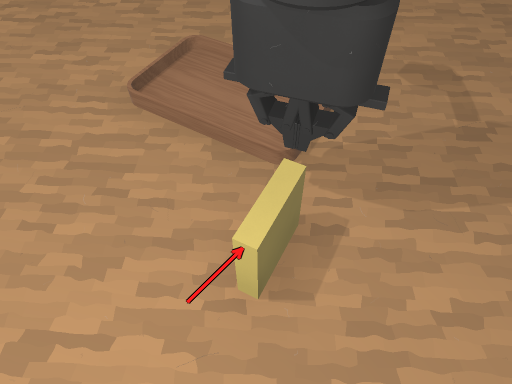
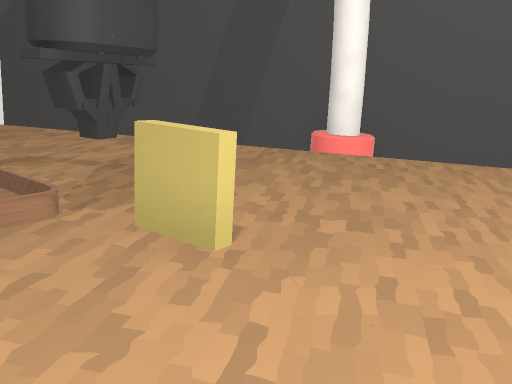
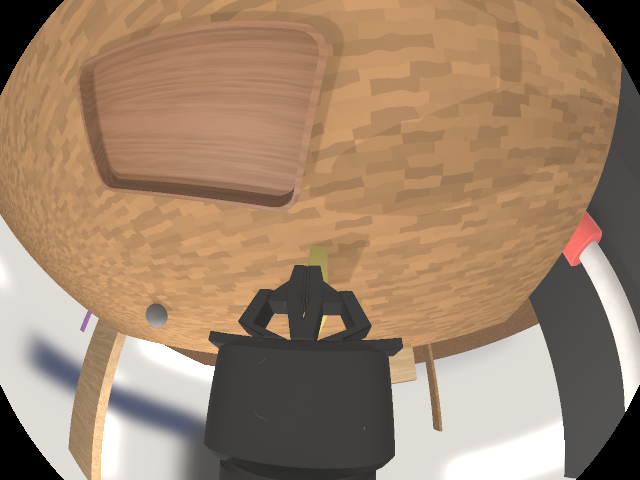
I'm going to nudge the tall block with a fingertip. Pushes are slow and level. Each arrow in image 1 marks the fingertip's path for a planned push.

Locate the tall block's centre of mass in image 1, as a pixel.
[270, 230]
